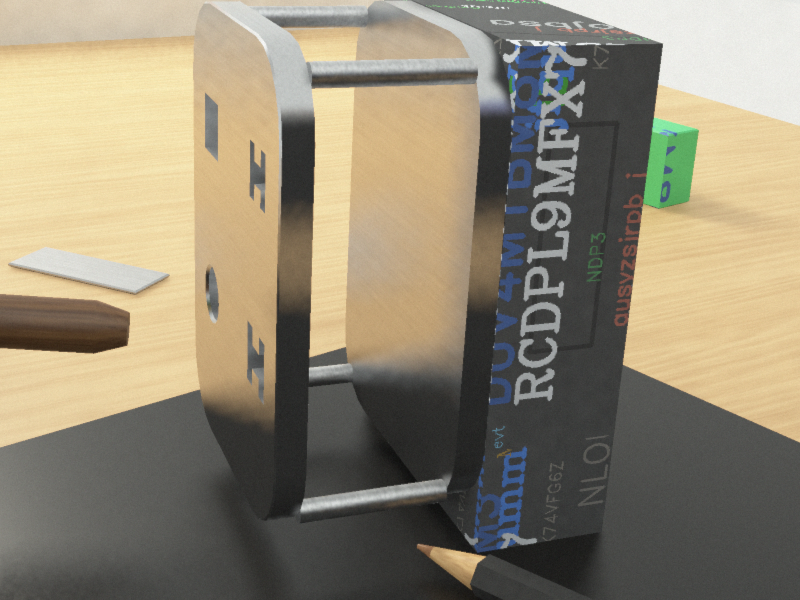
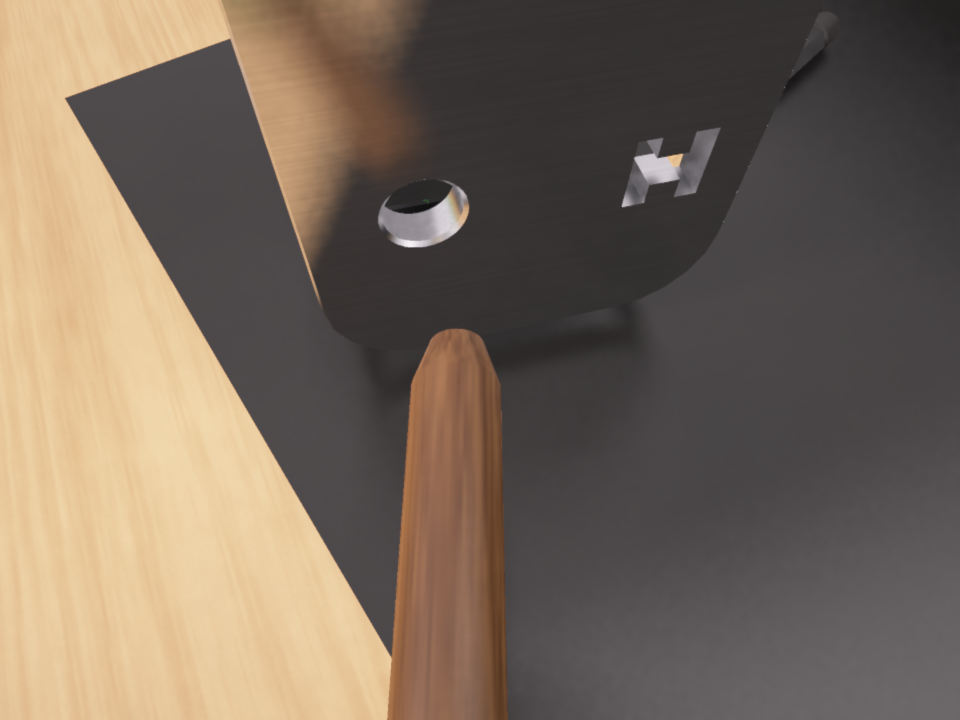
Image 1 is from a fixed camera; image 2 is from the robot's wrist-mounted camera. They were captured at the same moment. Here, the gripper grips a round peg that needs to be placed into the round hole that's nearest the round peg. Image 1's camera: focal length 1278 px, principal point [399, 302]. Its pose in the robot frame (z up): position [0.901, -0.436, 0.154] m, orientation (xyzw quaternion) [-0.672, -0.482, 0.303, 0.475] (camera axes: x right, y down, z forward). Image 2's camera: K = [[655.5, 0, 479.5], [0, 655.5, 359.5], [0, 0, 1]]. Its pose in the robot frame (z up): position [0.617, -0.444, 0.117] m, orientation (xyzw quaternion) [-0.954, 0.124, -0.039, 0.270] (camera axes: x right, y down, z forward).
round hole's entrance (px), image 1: [211, 293]
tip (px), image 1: [128, 328]
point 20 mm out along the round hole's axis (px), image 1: [125, 301]
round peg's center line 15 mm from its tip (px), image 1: [61, 324]
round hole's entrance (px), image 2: [424, 215]
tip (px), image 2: [457, 345]
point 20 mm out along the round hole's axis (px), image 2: [455, 320]
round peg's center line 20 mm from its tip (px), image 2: [453, 472]
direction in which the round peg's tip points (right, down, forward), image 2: [0.00, -0.82, 0.57]
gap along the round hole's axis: 19.6 mm
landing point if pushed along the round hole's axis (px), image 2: [427, 245]
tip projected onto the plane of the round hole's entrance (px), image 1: [212, 321]
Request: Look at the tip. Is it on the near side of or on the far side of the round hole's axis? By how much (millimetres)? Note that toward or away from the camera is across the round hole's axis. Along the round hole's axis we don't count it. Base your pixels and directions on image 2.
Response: 6.8 mm to the far side
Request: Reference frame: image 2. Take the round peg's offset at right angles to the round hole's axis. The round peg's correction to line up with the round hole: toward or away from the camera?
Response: Toward
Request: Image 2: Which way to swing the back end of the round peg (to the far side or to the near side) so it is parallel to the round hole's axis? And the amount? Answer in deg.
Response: 6° to the far side
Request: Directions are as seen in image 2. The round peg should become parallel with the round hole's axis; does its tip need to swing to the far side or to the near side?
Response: near side
